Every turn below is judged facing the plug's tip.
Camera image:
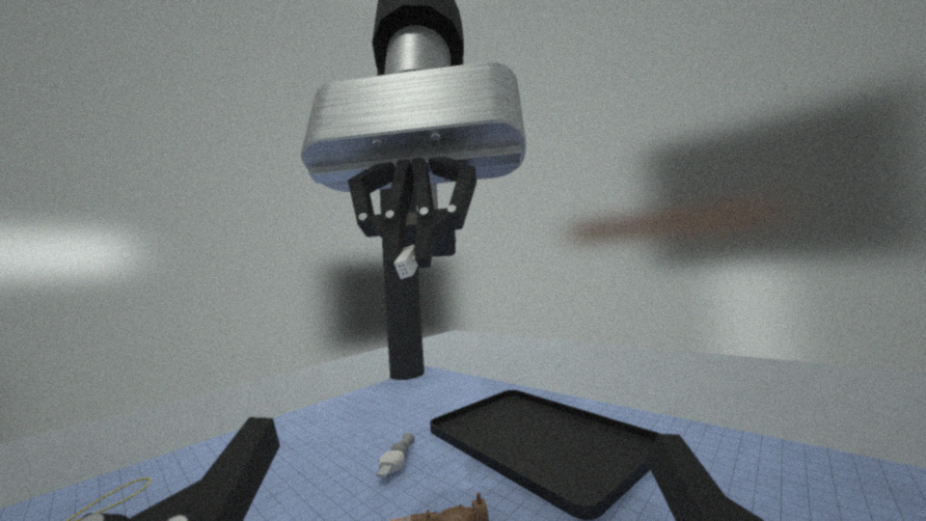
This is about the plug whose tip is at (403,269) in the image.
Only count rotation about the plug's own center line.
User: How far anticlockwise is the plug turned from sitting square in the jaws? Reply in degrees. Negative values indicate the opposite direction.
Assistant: 12
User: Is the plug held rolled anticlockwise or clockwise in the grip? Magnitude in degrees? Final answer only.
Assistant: 12° anticlockwise
